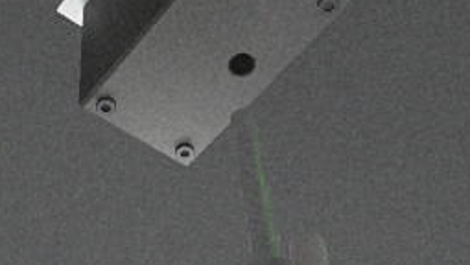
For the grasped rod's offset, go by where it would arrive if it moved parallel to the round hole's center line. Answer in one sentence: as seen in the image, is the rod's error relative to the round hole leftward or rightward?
Its error is leftward.
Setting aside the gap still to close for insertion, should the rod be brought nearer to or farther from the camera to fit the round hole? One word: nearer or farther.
nearer
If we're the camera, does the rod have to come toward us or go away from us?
toward us
